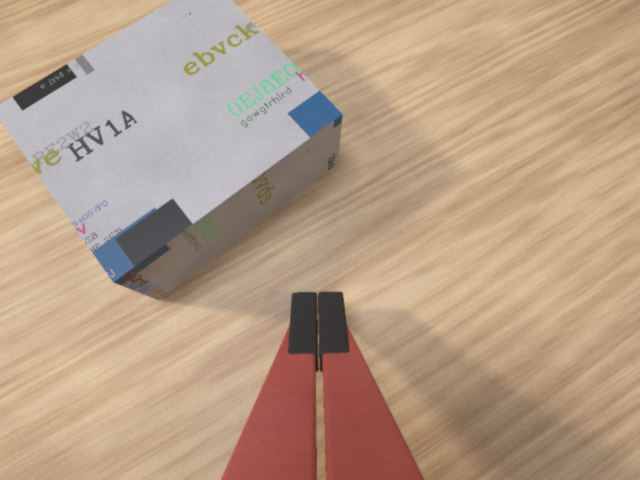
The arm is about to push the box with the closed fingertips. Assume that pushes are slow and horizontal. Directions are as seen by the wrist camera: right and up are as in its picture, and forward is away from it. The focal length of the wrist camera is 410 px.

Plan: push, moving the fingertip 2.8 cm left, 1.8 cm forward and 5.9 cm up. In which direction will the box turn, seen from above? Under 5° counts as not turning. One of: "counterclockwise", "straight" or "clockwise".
counterclockwise
